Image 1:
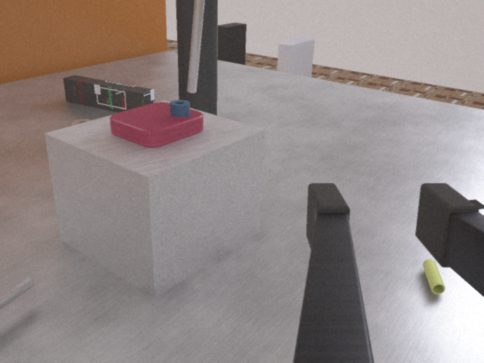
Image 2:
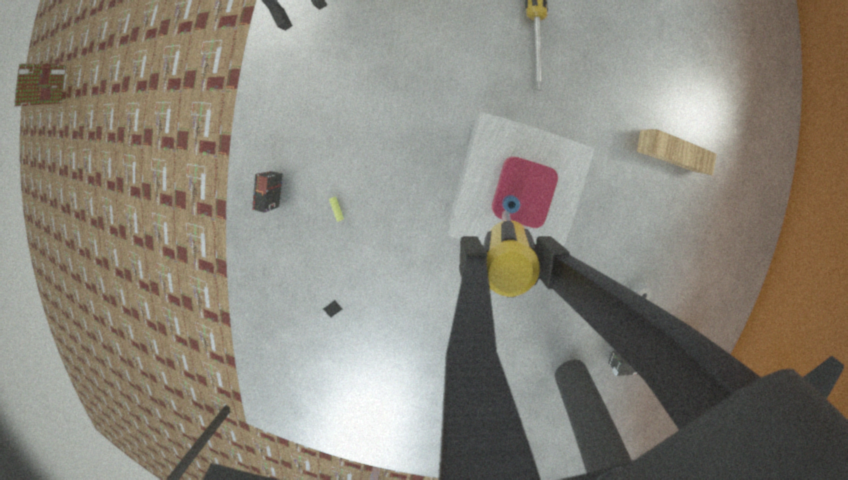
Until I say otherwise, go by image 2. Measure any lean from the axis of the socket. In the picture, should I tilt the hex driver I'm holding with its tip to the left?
Yes

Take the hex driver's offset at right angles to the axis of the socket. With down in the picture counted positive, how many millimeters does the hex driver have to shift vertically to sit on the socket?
-6 mm

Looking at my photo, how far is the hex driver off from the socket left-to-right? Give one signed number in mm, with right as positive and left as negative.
-6 mm

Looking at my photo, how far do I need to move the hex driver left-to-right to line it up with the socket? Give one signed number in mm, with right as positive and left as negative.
+6 mm

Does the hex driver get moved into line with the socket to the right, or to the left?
right

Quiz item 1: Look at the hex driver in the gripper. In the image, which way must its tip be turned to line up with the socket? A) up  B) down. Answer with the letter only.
A

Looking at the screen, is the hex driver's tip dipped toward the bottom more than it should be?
Yes

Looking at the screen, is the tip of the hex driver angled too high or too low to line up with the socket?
Too low
